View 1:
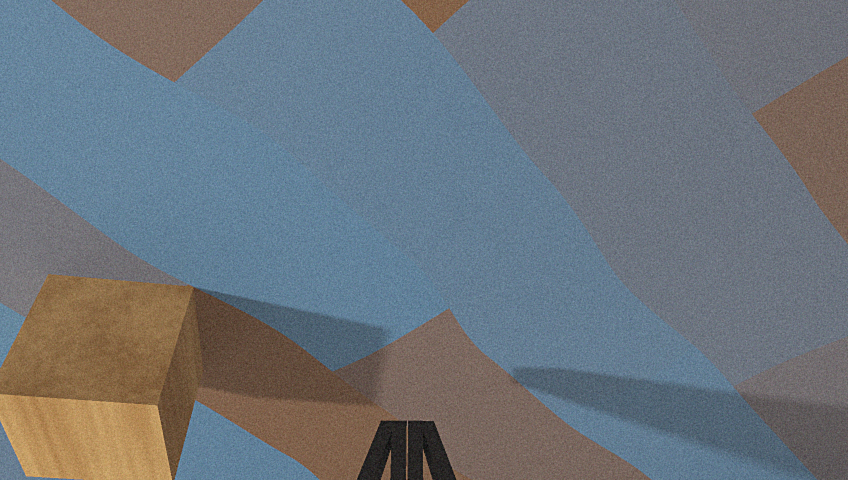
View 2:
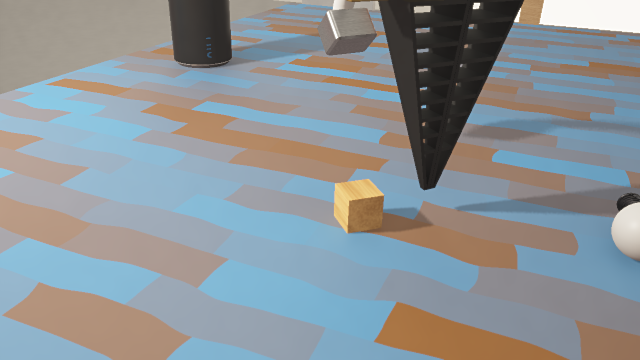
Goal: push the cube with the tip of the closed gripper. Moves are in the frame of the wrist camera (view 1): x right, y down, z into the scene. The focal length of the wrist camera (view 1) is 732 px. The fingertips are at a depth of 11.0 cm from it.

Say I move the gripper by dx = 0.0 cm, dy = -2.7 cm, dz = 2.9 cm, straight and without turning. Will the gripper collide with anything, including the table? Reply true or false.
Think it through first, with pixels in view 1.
Path of the gripper's tip: [407, 428] to [409, 247]
Height above the table: 1.5 cm to -2.4 cm
After 1.6 cm, a finger hits the table at [422, 338].
Answer: true

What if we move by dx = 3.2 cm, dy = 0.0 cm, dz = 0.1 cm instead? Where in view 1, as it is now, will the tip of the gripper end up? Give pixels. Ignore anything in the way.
[621, 426]

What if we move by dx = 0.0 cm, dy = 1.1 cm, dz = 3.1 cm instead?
[411, 443]
